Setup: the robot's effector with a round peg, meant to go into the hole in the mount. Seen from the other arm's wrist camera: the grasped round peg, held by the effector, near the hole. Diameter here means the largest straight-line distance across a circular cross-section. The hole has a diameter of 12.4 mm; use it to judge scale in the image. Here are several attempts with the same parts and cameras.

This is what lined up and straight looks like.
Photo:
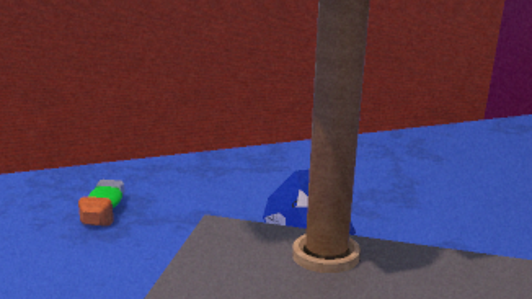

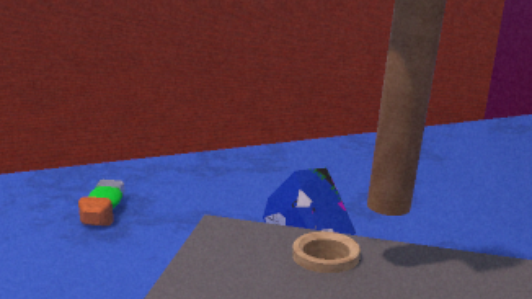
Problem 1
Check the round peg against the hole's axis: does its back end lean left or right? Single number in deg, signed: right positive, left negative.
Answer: +2
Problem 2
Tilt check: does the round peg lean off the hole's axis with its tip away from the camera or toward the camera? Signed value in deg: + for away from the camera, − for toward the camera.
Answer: -1
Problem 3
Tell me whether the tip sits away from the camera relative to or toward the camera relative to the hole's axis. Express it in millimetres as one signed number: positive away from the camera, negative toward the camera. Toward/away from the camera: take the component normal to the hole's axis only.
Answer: +1.1
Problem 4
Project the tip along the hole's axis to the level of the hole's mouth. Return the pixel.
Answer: [383, 249]

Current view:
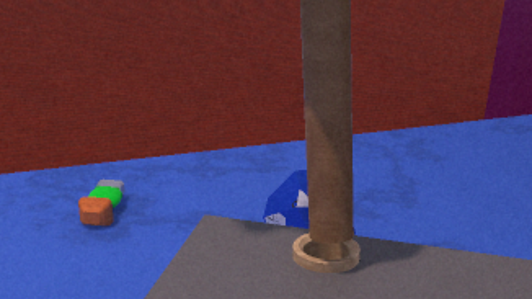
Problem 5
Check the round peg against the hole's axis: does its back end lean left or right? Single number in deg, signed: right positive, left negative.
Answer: -6
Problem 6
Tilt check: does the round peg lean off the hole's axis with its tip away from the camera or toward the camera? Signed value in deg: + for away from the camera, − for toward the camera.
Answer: -7
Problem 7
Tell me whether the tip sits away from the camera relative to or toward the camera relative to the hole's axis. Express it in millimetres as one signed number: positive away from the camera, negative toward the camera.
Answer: -4.7
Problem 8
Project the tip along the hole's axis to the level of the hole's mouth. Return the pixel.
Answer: [330, 254]

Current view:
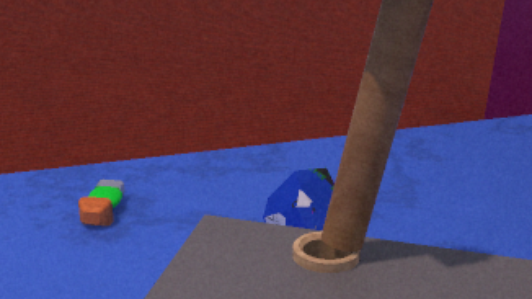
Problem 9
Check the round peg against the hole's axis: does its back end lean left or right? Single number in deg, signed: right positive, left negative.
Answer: +10
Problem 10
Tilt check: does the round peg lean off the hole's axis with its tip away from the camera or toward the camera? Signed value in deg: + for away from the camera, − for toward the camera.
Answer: -4
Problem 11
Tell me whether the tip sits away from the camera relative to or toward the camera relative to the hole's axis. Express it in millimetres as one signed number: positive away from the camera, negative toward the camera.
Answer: +0.8
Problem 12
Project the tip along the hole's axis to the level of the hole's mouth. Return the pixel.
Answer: [341, 245]
